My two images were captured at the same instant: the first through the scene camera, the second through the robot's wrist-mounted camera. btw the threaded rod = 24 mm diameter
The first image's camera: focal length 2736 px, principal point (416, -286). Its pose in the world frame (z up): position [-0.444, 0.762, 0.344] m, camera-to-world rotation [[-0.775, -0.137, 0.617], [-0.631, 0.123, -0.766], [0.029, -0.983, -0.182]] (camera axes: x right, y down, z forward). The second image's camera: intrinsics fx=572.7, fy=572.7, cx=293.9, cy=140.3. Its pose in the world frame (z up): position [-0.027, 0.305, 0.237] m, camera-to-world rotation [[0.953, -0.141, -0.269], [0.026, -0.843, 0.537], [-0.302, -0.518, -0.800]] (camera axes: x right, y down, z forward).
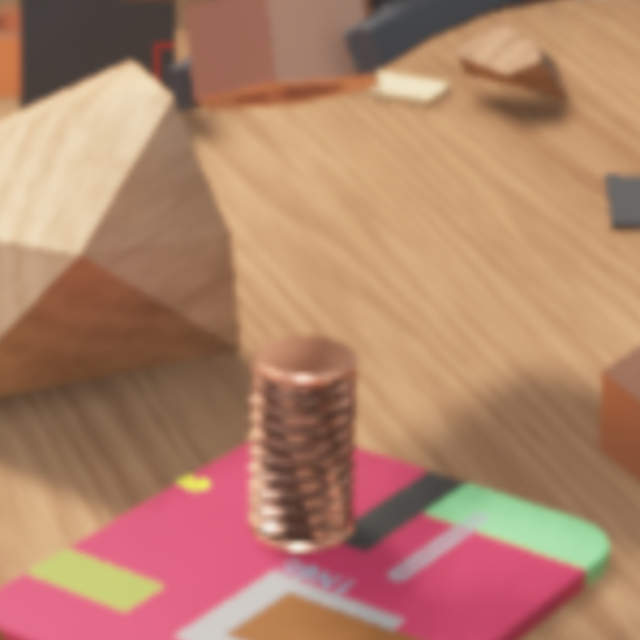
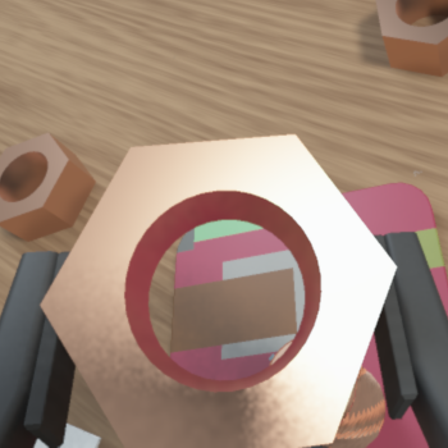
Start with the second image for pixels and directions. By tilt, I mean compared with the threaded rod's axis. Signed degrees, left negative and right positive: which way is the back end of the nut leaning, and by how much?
+22°

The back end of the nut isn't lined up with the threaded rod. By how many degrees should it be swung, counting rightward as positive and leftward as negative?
-22°

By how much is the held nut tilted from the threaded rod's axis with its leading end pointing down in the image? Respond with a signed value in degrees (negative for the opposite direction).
-14

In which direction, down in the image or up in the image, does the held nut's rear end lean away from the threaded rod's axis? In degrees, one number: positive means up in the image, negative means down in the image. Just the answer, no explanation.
-14

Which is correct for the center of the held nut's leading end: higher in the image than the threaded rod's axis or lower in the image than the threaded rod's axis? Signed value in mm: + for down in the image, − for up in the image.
-3

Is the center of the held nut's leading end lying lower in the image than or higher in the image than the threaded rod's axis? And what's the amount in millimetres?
3 mm higher

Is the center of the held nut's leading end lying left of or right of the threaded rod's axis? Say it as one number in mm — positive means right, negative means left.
+4
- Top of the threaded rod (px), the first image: (305, 355)
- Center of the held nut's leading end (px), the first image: (289, 94)
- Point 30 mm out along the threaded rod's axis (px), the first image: (308, 225)
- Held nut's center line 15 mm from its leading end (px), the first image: (281, 25)
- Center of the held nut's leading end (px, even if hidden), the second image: (227, 296)
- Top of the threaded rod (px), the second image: (308, 382)
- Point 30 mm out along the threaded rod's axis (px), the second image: (266, 355)
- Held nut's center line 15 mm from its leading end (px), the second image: (225, 288)
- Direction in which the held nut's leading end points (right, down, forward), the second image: [-0.09, 0.33, 0.94]
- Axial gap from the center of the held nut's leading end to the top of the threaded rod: 60 mm
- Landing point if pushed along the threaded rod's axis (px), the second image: (325, 370)
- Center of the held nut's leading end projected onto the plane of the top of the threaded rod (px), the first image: (283, 353)
